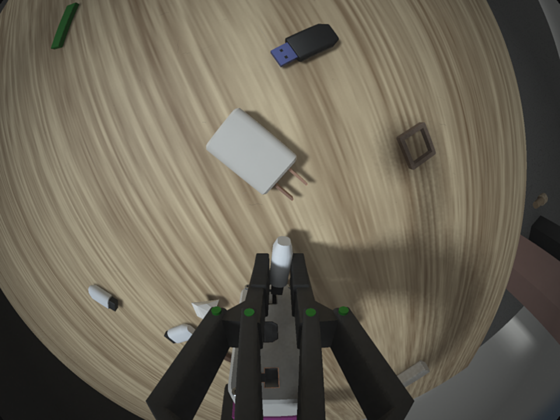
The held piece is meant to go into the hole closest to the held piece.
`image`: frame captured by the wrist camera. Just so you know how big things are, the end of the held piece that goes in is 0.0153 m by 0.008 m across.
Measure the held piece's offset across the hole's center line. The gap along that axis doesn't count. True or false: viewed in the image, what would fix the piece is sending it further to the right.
False
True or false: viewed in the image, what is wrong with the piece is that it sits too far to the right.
True
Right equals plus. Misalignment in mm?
4.6 mm
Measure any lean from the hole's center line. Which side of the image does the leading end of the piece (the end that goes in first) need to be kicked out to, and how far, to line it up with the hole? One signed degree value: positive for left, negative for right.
-7°
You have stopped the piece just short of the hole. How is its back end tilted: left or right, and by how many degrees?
Right, 7°
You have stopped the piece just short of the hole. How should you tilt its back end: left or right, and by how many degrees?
Left, 7°
